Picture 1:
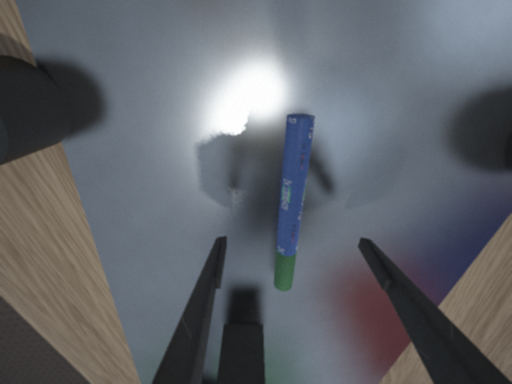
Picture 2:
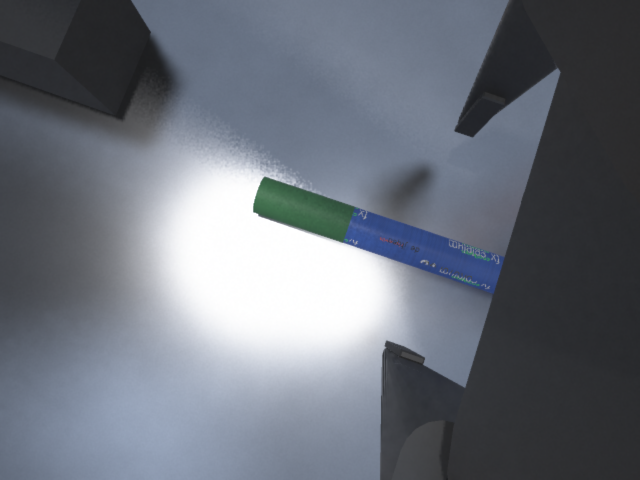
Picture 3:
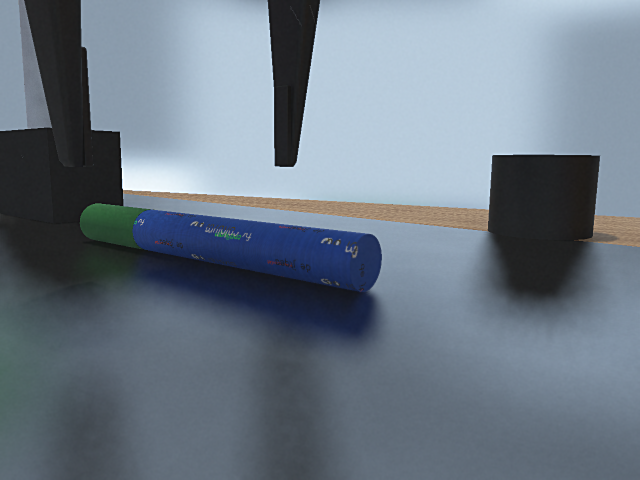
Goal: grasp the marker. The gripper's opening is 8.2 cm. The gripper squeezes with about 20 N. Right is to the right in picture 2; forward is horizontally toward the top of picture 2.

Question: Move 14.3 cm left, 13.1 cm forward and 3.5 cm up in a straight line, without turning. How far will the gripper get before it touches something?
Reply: All the way
